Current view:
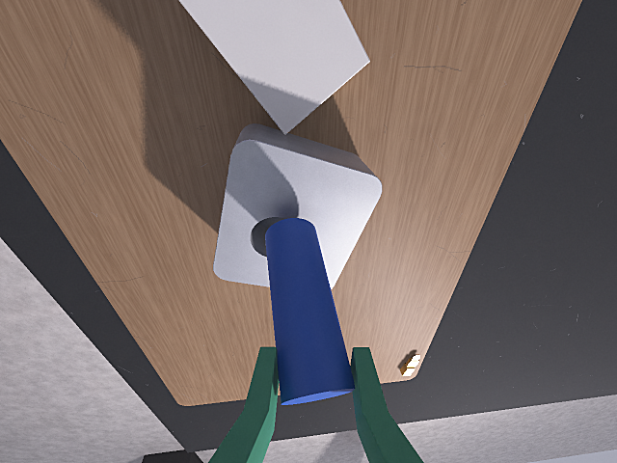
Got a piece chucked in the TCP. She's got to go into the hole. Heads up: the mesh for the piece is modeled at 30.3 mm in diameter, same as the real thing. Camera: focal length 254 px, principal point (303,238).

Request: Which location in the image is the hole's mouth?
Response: (275,238)
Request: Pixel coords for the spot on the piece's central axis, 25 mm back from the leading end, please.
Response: (297,271)
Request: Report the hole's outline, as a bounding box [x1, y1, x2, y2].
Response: [250, 217, 300, 258]
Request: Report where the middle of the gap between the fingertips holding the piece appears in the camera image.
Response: (314,359)
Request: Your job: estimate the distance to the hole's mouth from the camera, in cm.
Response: 16.6 cm
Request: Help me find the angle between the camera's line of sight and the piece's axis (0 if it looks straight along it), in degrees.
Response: 53
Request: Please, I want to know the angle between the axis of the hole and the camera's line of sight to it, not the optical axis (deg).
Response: 34
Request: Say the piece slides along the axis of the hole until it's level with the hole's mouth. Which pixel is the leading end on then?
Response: (289,224)
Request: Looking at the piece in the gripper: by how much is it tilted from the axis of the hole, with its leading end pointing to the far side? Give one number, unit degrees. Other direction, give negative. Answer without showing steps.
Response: -19
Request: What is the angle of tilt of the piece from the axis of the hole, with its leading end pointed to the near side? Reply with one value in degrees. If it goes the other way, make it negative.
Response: 19
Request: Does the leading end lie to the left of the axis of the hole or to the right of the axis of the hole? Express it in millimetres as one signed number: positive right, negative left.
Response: 9.6
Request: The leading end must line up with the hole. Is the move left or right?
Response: Left
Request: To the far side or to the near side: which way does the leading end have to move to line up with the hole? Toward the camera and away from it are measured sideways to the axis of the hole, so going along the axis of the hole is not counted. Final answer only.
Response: Far side
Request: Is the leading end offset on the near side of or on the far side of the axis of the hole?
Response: Near side
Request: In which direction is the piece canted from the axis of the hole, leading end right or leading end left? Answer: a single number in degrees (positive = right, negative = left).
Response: -4
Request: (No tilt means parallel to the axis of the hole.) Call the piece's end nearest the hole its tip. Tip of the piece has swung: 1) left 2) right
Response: 1
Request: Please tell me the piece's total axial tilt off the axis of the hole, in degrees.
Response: 19
